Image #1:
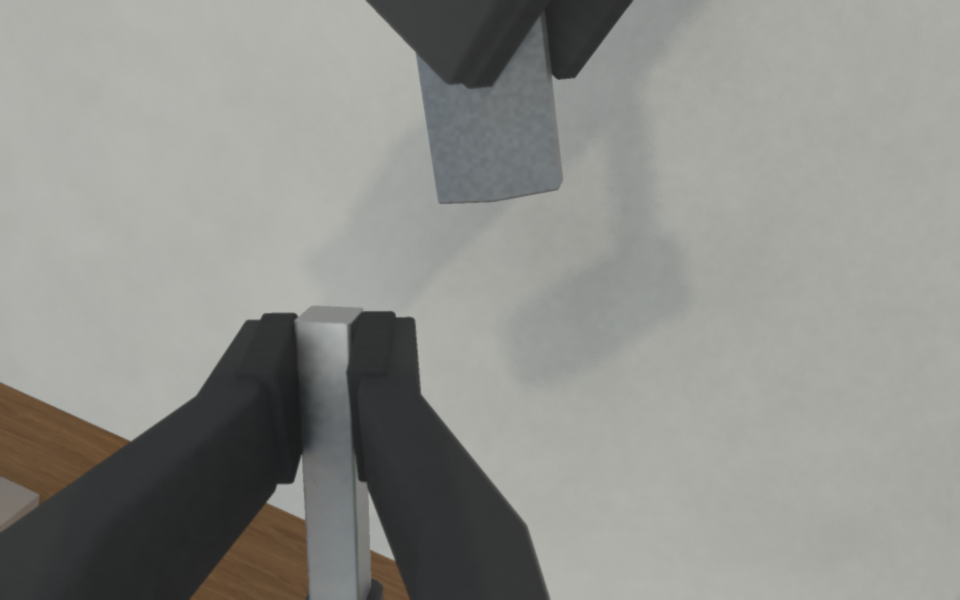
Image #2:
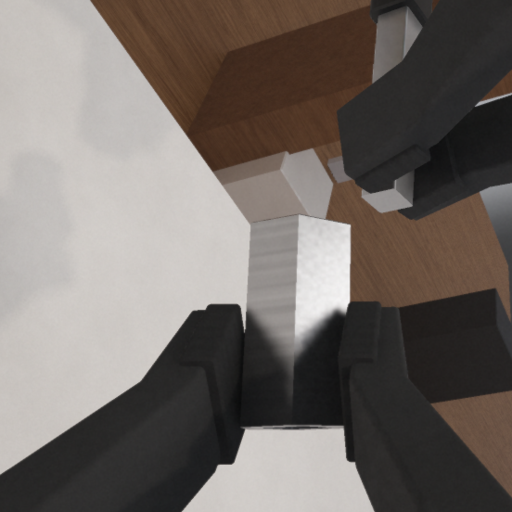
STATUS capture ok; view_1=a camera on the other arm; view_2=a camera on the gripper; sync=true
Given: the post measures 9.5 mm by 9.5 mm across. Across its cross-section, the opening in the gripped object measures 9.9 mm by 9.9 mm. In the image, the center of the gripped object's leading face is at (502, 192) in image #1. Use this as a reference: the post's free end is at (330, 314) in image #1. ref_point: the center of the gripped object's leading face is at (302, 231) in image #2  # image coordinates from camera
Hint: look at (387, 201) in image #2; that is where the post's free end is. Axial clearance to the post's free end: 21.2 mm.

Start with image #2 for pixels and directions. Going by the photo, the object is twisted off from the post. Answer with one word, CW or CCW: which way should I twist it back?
CCW

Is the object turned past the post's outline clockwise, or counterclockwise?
clockwise

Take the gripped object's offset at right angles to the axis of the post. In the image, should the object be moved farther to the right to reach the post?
Yes

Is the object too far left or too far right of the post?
left

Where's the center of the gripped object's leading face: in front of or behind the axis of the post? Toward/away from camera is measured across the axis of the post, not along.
In front

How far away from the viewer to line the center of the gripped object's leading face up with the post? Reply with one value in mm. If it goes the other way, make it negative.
22.7

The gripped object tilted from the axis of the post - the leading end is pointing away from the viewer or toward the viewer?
Toward

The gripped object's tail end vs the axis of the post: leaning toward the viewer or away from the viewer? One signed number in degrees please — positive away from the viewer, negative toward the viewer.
8

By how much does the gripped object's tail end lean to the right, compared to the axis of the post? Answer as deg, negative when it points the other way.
5
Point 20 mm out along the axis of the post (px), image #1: (325, 196)
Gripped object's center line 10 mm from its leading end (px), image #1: (494, 129)
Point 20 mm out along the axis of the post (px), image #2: (381, 276)
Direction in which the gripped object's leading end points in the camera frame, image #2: [-0.02, -0.96, 0.27]
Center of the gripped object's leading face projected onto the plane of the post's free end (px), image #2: (314, 141)
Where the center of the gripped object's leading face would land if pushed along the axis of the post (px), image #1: (499, 319)

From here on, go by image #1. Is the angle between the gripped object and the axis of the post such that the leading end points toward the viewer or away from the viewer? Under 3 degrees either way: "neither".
neither

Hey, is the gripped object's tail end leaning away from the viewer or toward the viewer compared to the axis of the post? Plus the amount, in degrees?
2 degrees away

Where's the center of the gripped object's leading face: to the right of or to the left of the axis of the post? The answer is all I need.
Right

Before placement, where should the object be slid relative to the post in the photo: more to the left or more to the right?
It should be slid more to the left.

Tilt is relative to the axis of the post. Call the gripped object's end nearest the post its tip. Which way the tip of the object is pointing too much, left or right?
It points too much to the right.

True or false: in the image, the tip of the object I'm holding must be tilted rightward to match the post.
False
